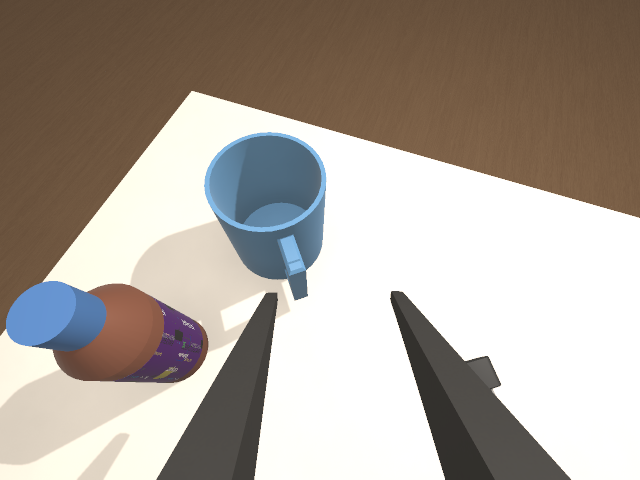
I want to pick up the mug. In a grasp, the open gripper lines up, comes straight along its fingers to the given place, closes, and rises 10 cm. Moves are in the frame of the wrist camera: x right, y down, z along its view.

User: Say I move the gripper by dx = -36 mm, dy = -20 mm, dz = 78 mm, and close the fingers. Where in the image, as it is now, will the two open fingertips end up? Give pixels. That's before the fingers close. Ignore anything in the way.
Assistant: [242, 248] and [317, 248]

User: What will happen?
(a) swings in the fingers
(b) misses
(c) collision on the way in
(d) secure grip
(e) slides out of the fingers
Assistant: d
